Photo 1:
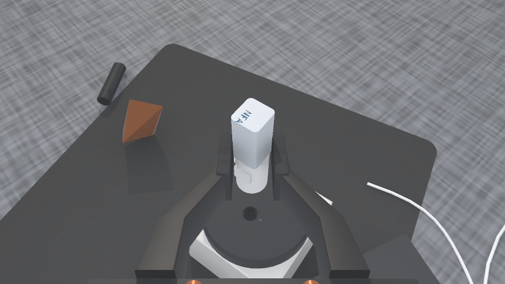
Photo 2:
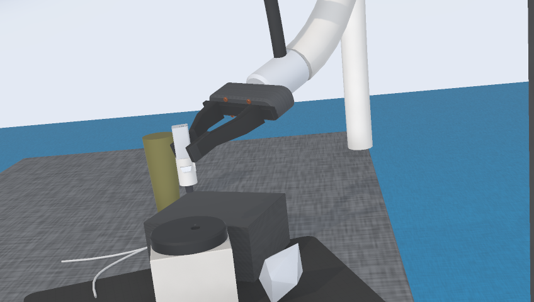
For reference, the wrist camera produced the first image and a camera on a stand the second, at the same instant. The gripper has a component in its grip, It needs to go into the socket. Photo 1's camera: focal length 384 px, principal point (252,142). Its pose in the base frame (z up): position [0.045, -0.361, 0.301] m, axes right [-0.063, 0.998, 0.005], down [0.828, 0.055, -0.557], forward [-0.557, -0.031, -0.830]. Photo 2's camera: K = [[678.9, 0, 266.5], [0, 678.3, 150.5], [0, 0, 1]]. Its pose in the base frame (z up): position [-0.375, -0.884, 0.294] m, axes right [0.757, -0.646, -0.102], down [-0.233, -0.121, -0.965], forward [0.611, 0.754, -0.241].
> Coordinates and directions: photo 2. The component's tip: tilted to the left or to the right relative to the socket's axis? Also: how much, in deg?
Right, 1°
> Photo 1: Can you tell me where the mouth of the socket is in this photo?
(250,213)
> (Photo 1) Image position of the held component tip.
(251,186)
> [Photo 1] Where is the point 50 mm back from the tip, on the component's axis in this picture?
(252,132)
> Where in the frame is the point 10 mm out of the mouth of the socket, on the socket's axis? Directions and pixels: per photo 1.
(250,206)
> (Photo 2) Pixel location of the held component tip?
(189,191)
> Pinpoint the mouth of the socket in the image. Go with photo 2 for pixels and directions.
(195,227)
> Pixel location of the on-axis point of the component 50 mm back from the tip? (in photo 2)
(181,139)
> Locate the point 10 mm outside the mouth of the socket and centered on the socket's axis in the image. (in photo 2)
(194,217)
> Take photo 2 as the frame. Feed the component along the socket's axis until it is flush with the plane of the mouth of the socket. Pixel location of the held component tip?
(194,227)
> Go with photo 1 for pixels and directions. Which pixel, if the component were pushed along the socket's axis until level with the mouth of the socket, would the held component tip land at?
(251,213)
